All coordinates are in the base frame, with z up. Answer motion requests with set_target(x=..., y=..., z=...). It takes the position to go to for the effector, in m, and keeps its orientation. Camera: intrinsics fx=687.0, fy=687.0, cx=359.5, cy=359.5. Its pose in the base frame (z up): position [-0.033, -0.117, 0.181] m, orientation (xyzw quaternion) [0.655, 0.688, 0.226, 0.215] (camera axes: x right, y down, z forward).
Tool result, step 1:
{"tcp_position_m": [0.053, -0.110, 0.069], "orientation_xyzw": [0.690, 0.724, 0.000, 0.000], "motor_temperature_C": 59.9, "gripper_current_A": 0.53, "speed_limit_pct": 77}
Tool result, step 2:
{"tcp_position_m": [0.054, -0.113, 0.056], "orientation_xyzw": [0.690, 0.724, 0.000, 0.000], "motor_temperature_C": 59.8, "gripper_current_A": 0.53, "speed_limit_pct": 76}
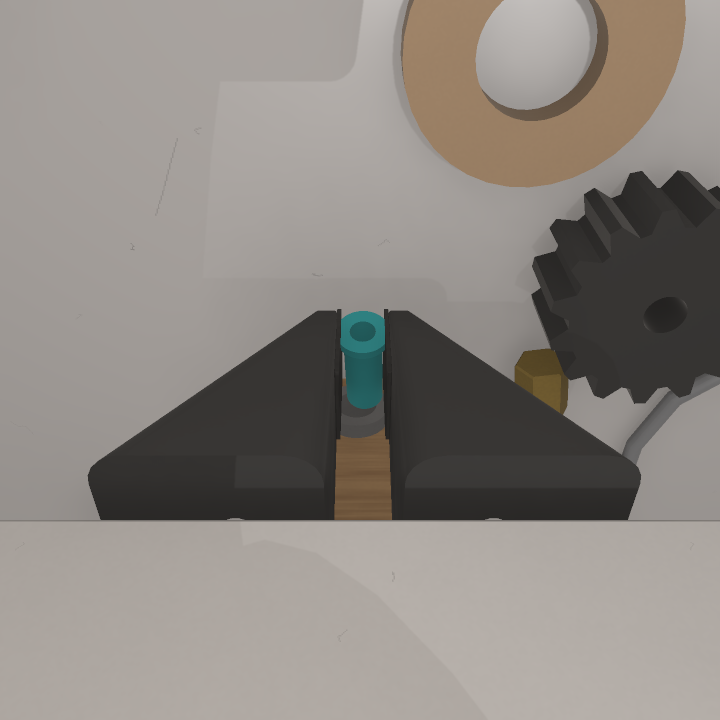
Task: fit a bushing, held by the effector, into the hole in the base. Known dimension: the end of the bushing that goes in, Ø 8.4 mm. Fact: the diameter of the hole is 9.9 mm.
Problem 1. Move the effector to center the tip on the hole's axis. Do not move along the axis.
set_target(x=0.054, y=-0.115, z=0.050)
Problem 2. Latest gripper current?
0.53 A
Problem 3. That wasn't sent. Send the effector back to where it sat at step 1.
set_target(x=0.053, y=-0.110, z=0.069)
